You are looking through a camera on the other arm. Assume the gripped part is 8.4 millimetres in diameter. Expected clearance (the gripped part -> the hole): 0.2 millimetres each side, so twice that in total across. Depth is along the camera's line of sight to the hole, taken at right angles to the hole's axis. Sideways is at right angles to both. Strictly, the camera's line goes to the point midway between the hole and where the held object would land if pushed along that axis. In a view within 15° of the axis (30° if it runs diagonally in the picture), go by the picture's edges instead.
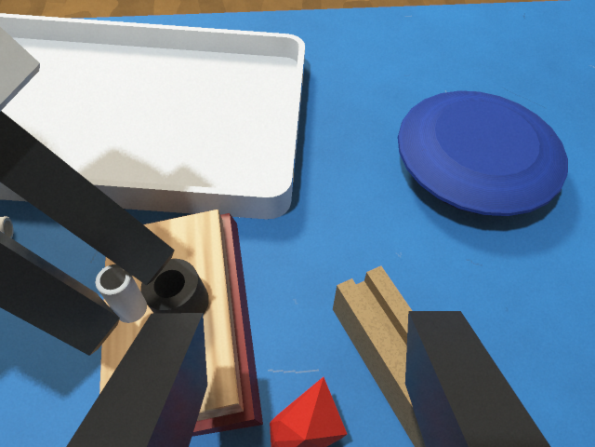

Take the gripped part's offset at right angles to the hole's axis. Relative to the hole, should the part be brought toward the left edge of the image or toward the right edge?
It should be brought toward the right edge.
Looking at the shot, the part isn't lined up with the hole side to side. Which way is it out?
Left
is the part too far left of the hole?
yes
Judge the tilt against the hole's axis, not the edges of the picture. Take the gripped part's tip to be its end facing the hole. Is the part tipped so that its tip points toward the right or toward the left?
Its tip points toward the left.
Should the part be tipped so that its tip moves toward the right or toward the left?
Its tip should move toward the right.
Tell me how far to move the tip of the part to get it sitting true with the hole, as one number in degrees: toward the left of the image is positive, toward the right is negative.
-4°
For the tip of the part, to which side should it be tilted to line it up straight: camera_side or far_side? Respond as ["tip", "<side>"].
["tip", "camera_side"]
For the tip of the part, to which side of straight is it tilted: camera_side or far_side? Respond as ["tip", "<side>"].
["tip", "far_side"]
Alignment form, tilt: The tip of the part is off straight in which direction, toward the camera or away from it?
The tip is off straight by 4° away from the camera.
